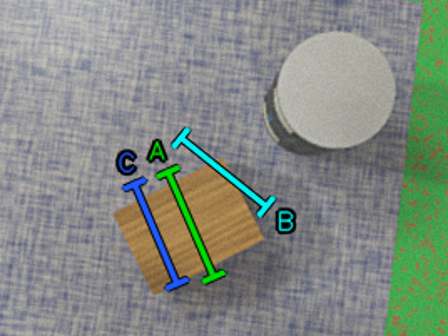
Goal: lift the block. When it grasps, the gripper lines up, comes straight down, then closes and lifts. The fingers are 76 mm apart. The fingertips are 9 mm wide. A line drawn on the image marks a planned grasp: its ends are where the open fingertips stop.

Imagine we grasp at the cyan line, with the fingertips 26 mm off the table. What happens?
It slips out as the fingers close.
